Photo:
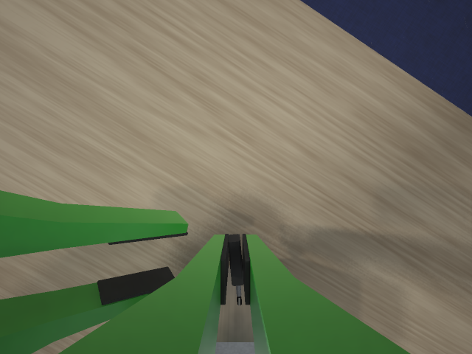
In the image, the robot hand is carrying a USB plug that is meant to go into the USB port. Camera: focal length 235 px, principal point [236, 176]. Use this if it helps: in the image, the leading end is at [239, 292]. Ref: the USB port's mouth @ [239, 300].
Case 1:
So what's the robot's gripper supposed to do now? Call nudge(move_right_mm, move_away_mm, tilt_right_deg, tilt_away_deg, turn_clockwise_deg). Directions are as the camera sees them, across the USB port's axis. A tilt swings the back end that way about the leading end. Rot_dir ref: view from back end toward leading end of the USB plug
nudge(0.2, 3.5, 5, -1, 0)
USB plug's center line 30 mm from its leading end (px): [234, 238]
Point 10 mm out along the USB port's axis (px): [239, 283]
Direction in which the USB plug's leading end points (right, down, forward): [0.09, 0.99, 0.09]
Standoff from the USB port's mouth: 7.0 mm
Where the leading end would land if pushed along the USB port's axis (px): [238, 304]
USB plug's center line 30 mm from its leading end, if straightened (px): [239, 238]
